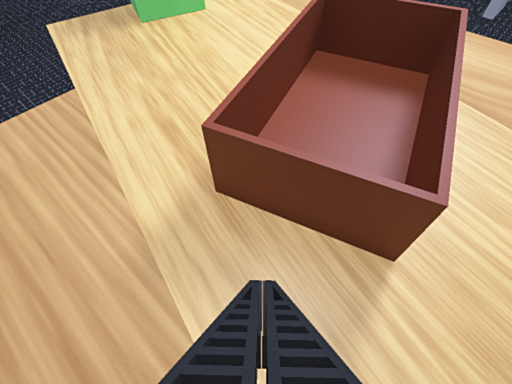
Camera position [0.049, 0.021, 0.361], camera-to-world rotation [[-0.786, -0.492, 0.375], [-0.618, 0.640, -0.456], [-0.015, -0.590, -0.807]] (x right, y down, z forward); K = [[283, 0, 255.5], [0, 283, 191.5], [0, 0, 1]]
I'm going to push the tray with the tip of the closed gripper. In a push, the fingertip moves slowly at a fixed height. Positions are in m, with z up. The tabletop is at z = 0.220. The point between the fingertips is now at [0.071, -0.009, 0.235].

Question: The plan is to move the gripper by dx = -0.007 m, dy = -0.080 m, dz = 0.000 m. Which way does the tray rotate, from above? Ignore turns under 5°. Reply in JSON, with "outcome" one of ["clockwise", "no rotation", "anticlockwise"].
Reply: {"outcome": "anticlockwise"}
